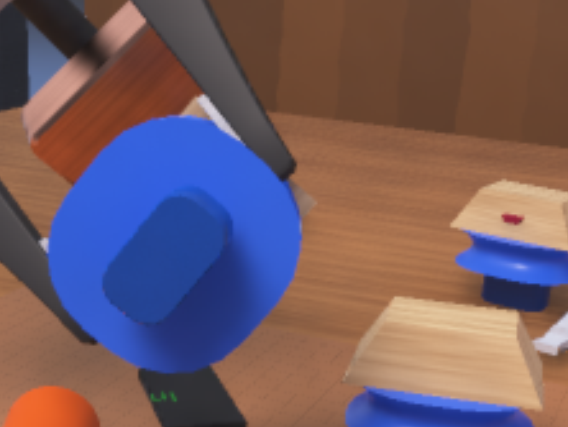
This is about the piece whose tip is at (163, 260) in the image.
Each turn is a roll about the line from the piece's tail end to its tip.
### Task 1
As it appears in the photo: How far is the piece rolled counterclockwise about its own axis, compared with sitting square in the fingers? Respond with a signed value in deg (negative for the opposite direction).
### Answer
9
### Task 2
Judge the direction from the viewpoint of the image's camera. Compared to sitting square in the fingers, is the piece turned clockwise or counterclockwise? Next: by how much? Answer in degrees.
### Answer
counterclockwise, 9°
